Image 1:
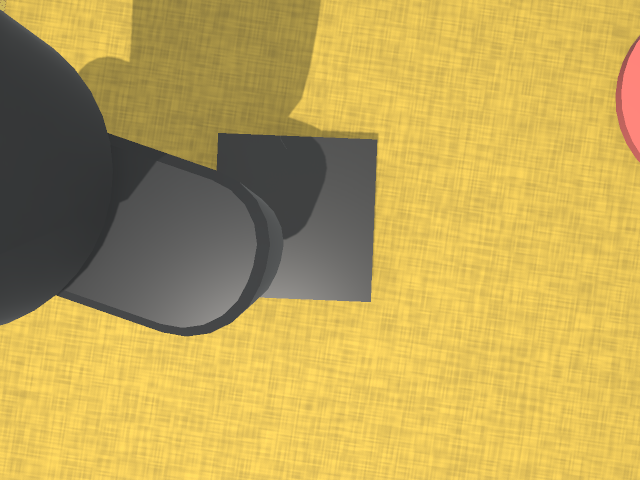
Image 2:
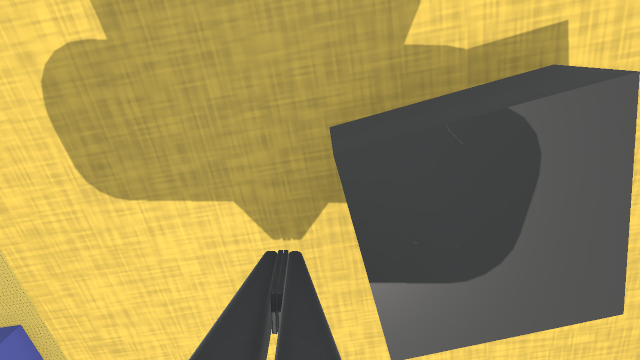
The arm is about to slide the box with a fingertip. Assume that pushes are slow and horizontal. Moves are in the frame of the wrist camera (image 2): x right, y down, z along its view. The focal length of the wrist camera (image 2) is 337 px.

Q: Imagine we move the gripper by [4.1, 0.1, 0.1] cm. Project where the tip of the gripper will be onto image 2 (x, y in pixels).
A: [409, 271]

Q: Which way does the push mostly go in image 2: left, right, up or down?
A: right

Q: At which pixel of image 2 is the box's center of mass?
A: [470, 217]

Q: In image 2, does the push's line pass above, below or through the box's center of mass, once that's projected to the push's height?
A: Below it

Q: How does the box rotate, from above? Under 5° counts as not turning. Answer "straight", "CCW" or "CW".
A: CCW
